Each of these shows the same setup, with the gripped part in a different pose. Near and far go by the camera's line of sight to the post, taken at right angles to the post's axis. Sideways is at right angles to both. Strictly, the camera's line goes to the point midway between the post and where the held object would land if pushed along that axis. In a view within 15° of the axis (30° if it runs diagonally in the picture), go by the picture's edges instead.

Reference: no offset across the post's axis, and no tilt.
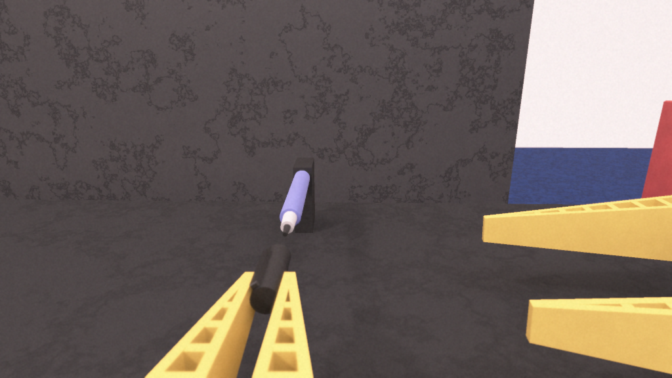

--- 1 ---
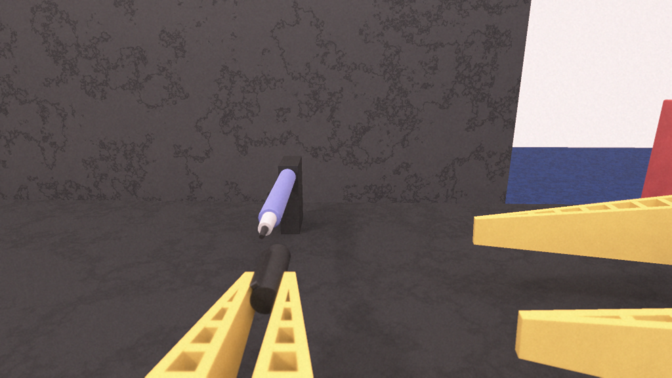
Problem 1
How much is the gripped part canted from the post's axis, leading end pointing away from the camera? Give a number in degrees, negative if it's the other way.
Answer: 0
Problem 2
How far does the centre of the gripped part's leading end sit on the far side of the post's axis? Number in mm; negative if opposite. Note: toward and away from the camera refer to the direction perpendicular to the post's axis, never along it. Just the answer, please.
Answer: 0.4
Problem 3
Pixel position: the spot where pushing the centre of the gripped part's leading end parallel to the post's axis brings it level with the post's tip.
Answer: (281, 244)
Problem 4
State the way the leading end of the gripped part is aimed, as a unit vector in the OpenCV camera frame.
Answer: [-0.01, -0.30, 0.95]
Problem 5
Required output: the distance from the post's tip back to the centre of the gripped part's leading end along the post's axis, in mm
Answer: 11.8 mm
